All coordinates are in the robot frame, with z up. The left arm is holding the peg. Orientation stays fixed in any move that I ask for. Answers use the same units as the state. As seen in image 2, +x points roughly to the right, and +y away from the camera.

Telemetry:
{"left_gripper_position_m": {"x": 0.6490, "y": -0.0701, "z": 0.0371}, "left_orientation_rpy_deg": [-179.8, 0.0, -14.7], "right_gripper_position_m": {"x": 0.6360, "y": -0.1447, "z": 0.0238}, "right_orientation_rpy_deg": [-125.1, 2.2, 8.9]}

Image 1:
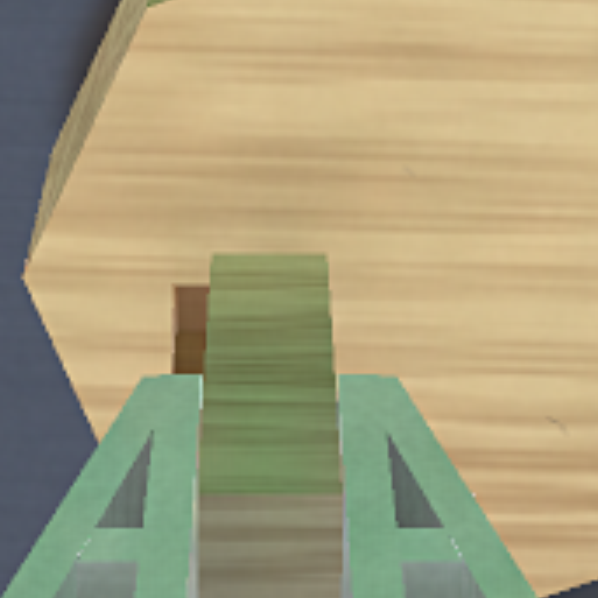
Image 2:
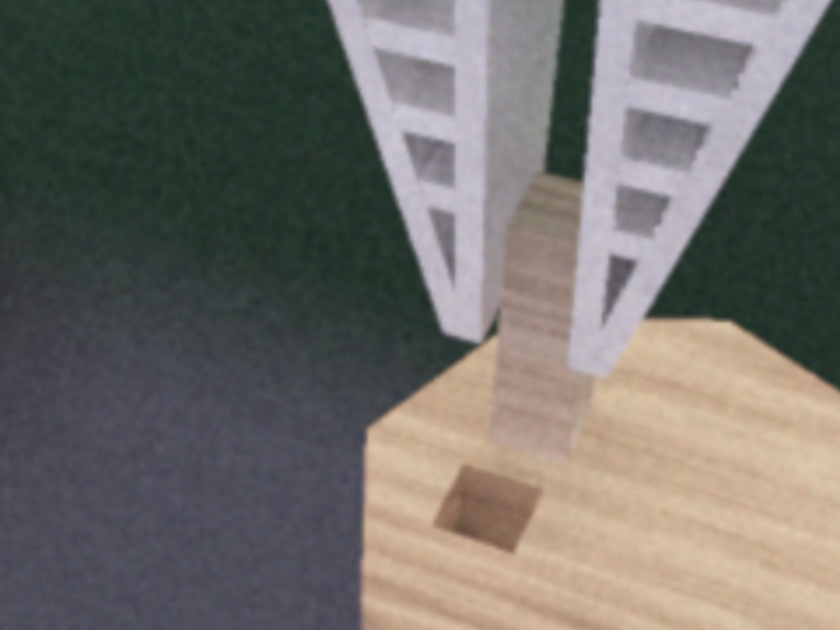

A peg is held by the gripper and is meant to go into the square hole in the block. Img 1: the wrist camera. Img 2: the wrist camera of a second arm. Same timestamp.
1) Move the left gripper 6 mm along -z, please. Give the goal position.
{"x": 0.6490, "y": -0.0701, "z": 0.0311}
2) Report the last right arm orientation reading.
[-125.1, 2.2, 8.9]
